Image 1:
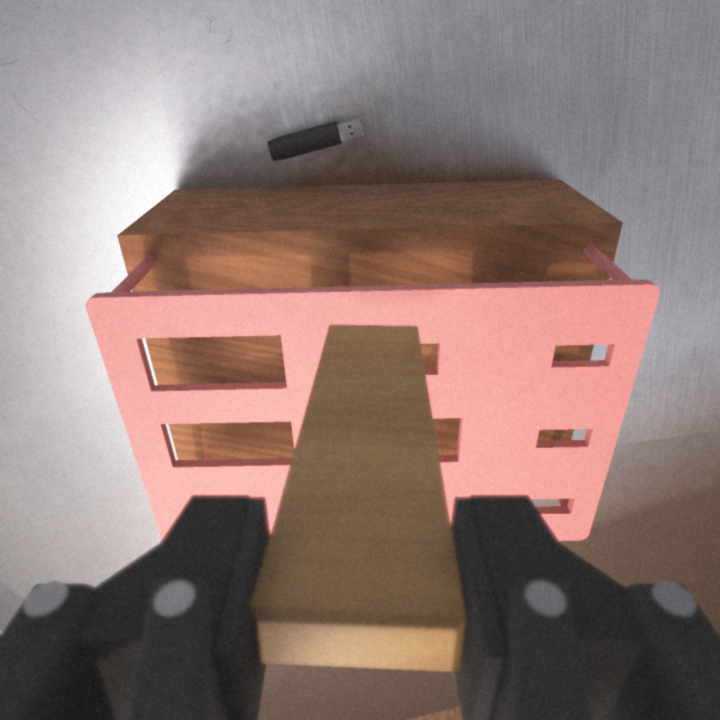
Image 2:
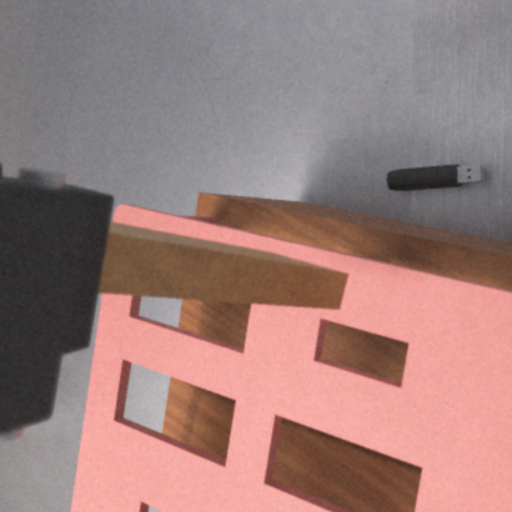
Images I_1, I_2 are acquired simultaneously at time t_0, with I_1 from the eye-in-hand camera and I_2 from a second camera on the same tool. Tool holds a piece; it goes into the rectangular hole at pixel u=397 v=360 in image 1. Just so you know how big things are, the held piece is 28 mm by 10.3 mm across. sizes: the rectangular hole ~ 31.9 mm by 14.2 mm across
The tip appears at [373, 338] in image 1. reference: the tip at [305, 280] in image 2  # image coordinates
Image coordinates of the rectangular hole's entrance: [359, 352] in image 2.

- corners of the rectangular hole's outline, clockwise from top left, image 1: [355, 345], [440, 343], [438, 374], [356, 376]
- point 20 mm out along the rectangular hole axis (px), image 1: [400, 389]
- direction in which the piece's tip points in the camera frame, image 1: [0.04, -0.41, 0.91]
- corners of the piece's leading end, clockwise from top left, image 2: [274, 256], [346, 277], [339, 304], [267, 282]
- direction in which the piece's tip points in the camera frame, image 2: [0.43, 0.15, 0.89]
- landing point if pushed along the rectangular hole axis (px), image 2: [345, 275]
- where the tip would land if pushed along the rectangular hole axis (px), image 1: [371, 307]
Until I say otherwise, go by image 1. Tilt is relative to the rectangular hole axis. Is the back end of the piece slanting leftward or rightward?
It slants leftward.
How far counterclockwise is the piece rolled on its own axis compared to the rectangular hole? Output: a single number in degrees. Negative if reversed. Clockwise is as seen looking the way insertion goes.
-1.5
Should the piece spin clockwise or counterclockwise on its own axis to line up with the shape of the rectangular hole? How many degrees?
counterclockwise, 1.5 degrees
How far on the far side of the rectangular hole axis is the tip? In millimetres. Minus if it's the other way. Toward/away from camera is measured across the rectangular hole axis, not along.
-23.1
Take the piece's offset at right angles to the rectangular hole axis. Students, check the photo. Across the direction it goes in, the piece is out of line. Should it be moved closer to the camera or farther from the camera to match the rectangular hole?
Farther
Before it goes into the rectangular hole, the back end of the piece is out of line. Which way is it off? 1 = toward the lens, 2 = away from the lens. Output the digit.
1
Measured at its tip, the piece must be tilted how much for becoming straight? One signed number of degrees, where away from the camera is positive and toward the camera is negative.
-7.5°
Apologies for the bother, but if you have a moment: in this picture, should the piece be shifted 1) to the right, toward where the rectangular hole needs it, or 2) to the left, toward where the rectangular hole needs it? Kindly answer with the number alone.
1
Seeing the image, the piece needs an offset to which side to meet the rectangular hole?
The right
